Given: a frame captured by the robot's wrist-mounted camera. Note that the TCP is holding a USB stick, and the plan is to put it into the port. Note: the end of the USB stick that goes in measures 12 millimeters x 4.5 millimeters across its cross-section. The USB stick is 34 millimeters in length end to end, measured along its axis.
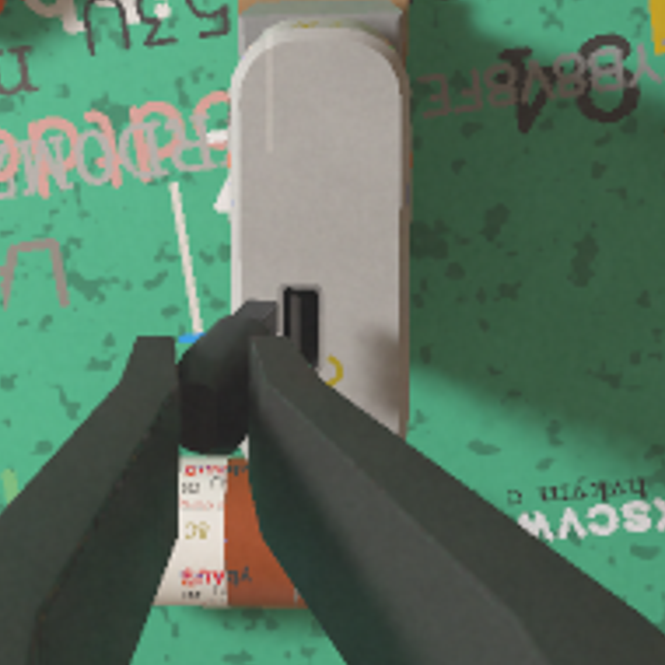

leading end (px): [262, 340]
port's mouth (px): [300, 328]
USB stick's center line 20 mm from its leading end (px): [225, 383]
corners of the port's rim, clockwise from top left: [282, 287], [317, 288], [317, 369], [283, 369]
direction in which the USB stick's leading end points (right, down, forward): [0.33, -0.15, 0.93]
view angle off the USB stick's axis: 21°
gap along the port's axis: 11.3 mm
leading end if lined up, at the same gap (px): [298, 351]
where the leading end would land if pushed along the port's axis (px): [265, 319]
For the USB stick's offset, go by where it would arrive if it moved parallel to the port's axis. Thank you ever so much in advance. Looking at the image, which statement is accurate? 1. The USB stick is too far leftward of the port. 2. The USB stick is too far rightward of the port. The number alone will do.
1
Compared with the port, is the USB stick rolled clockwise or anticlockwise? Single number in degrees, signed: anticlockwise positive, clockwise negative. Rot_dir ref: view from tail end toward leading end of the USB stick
-1
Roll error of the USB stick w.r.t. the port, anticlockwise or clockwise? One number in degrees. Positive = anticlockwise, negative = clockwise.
-1
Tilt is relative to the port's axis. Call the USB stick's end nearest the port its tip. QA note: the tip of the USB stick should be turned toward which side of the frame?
Left
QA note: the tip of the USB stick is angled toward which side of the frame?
Right
